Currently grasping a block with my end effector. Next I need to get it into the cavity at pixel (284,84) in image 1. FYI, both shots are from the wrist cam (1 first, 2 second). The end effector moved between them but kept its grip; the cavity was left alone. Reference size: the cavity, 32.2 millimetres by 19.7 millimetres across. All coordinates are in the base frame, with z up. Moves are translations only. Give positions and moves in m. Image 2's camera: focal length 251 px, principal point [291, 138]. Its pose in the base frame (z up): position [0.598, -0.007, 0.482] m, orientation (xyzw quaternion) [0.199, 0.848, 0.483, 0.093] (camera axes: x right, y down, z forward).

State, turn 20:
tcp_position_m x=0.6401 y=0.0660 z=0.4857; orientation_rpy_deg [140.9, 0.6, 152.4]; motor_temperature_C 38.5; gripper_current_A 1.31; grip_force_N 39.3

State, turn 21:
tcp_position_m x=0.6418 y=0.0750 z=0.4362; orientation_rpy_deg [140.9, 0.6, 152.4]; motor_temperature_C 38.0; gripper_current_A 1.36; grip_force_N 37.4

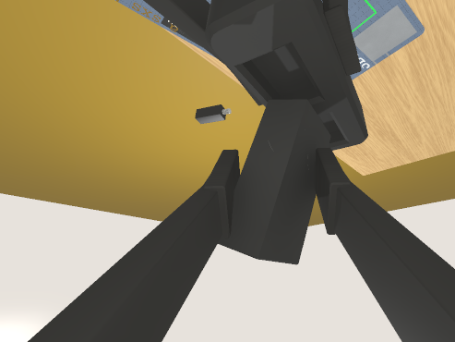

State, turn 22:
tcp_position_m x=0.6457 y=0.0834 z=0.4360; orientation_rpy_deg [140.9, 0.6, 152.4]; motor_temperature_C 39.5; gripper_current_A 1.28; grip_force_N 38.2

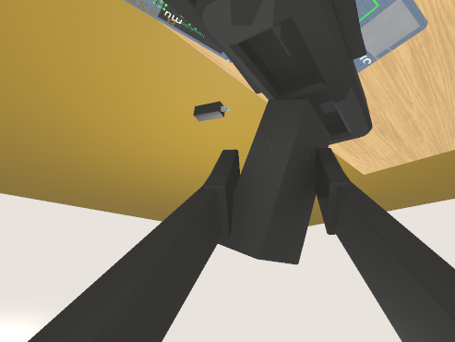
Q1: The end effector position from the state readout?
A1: x=0.6457 y=0.0834 z=0.4360
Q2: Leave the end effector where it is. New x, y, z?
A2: x=0.6457 y=0.0834 z=0.4360
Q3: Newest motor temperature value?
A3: 39.5 C
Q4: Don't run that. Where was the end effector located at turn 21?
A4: x=0.6418 y=0.0750 z=0.4362
